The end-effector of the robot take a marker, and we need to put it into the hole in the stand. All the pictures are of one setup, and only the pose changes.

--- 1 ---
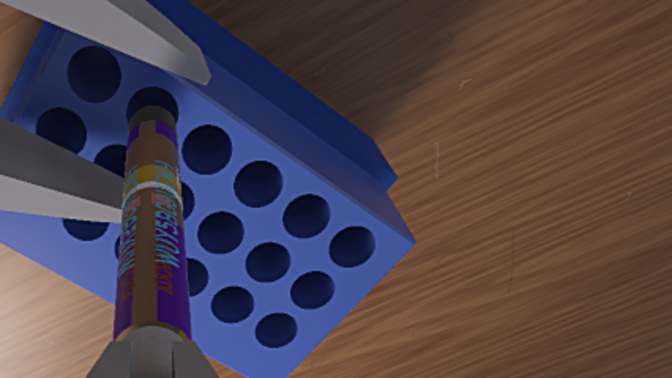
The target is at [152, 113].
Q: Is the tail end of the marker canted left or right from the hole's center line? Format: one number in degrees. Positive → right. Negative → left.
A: 0.0

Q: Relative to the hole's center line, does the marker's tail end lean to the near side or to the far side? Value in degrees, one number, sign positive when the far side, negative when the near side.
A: 0.0

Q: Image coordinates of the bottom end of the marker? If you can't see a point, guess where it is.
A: [152, 129]

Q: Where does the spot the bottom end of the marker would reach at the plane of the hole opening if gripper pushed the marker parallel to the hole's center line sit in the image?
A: [152, 113]

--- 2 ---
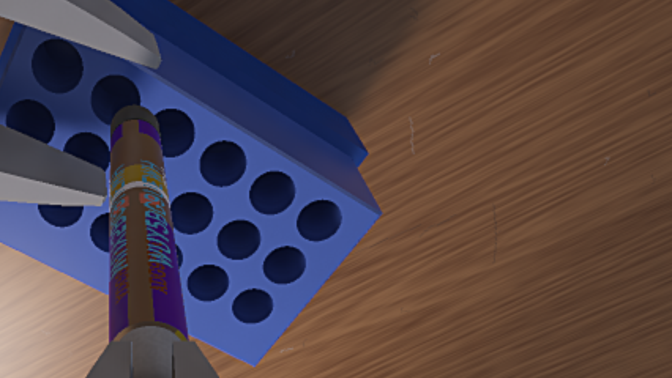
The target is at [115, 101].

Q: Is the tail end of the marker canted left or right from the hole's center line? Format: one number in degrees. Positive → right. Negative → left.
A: 2.4

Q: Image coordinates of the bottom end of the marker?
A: [134, 128]

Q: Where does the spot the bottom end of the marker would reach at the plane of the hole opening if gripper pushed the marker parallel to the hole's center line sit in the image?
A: [136, 99]

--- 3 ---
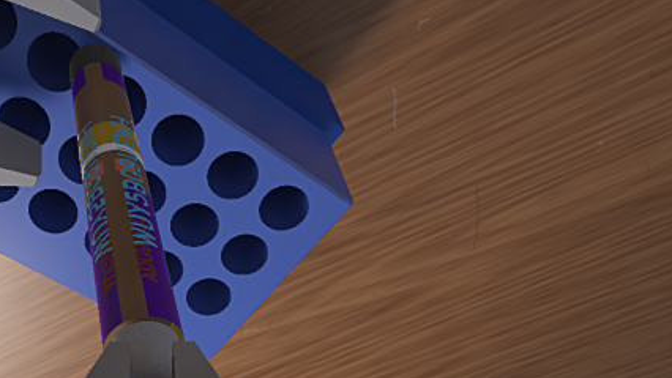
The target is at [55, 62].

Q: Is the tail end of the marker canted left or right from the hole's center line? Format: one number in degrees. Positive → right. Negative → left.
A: 8.1

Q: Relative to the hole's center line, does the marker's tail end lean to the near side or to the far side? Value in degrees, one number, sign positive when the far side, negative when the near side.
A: 1.5

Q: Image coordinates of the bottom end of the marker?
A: [94, 68]

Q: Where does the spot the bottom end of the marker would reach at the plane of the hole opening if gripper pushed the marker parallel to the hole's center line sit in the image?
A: [95, 63]
